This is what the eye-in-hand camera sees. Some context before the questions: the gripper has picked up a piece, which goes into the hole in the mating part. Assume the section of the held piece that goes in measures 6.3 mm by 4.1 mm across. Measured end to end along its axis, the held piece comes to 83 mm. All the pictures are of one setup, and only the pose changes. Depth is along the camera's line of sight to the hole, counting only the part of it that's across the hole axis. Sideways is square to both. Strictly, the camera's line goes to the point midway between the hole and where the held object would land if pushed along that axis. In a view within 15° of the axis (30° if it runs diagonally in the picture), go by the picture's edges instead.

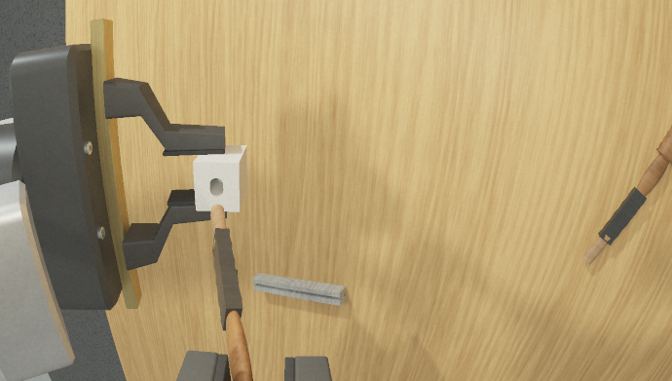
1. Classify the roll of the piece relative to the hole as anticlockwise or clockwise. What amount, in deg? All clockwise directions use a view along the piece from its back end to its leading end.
10 degrees clockwise
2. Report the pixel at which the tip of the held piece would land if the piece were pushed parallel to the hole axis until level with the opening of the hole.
[226, 191]
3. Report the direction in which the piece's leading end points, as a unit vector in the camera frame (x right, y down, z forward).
[-0.23, -0.55, 0.80]
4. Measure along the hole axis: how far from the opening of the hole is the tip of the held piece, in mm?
18.3 mm

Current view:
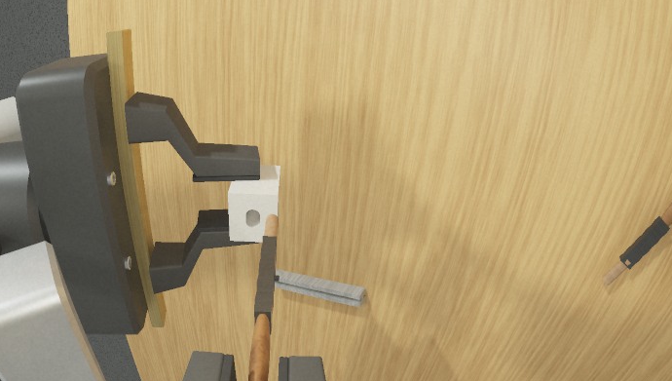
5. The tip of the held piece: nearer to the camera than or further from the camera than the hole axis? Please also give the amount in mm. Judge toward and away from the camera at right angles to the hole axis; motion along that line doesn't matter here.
3.1 mm nearer
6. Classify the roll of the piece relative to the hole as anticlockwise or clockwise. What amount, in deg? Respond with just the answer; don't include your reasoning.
1 degree anticlockwise
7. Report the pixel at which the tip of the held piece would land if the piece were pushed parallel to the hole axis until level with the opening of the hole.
[273, 213]
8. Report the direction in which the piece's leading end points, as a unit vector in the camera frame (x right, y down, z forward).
[0.00, -0.51, 0.86]
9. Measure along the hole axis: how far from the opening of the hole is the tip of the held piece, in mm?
5.4 mm

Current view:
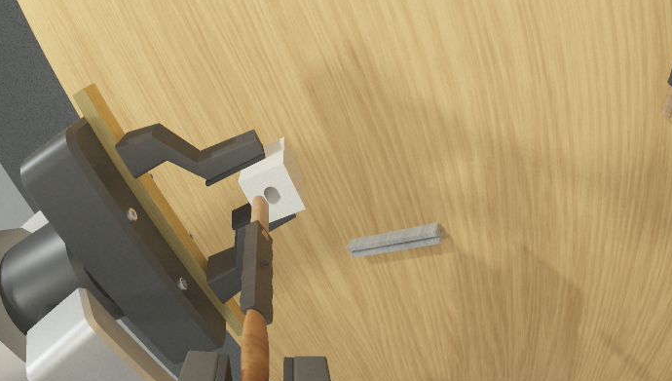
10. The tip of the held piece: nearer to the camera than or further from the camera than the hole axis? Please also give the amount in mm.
2.2 mm nearer
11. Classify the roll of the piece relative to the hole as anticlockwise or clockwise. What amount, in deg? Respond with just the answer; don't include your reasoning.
5 degrees anticlockwise
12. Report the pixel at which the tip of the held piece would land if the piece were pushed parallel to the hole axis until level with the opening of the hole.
[262, 188]
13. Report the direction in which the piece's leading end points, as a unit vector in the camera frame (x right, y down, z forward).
[-0.05, -0.60, 0.80]
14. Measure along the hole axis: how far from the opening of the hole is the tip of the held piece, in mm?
9.5 mm

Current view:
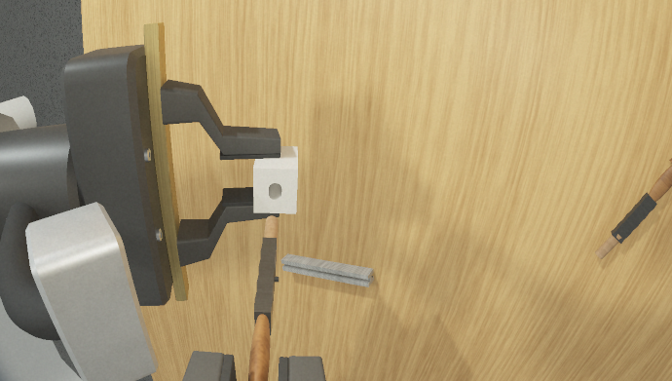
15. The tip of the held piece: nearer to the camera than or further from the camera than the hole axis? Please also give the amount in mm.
0.0 mm
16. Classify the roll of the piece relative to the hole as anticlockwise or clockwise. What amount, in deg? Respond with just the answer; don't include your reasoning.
0 degrees
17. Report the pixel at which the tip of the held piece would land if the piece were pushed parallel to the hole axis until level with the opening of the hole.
[275, 191]
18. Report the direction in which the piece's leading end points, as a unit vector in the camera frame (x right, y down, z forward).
[0.00, -0.50, 0.87]
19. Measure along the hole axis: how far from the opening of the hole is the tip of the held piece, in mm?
23.9 mm

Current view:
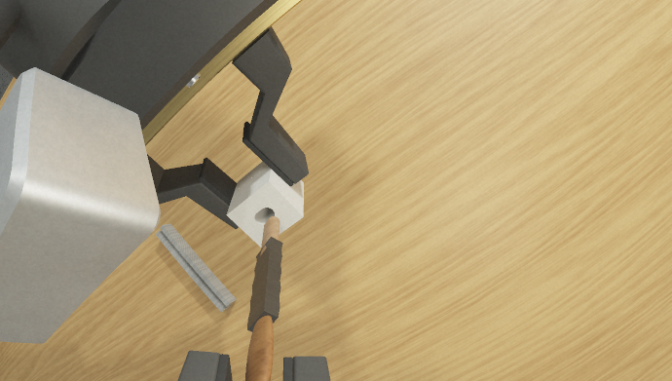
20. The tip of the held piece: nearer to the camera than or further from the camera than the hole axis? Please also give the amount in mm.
2.3 mm further
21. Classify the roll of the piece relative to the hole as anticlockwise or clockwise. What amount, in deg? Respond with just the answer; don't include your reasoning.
16 degrees anticlockwise
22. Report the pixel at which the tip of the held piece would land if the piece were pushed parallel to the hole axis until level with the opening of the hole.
[272, 223]
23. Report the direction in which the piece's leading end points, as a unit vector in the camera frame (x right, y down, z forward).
[0.00, -0.50, 0.87]
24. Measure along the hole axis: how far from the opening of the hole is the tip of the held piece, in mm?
0.2 mm

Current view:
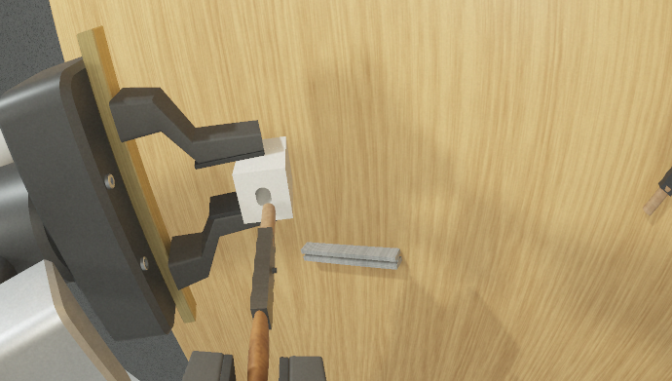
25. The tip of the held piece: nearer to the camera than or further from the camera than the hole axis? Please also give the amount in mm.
3.5 mm further
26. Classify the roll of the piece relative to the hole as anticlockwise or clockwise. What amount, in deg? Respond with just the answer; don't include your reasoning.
2 degrees clockwise
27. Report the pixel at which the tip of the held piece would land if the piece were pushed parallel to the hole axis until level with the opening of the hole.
[269, 206]
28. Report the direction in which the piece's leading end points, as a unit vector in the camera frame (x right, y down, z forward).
[-0.01, -0.56, 0.83]
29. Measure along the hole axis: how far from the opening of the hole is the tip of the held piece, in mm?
2.4 mm

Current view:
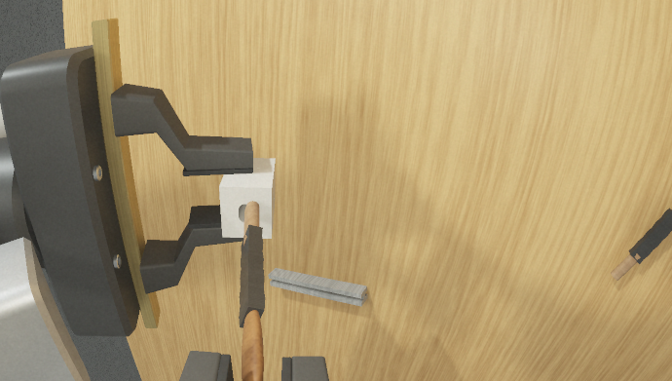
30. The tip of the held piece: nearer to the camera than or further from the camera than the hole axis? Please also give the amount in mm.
2.6 mm nearer
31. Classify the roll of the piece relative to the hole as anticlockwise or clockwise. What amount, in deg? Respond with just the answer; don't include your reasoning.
18 degrees clockwise
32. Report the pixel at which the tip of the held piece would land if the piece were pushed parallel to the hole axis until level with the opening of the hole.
[252, 207]
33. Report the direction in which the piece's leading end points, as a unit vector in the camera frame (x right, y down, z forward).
[-0.09, -0.57, 0.81]
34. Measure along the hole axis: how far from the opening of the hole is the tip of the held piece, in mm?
0.6 mm

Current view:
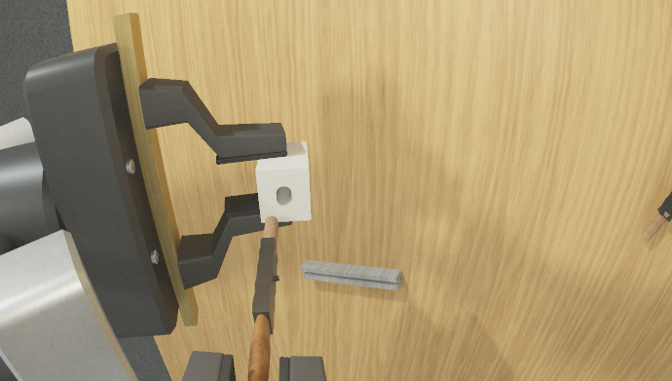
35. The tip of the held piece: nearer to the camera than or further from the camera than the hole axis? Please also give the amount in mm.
9.1 mm further
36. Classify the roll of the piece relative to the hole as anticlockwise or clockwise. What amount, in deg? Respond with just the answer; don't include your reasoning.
1 degree anticlockwise
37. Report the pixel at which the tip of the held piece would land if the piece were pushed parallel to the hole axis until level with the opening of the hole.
[272, 219]
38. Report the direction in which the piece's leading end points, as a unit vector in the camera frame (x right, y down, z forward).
[0.00, -0.50, 0.87]
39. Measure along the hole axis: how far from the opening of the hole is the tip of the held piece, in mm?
2.6 mm
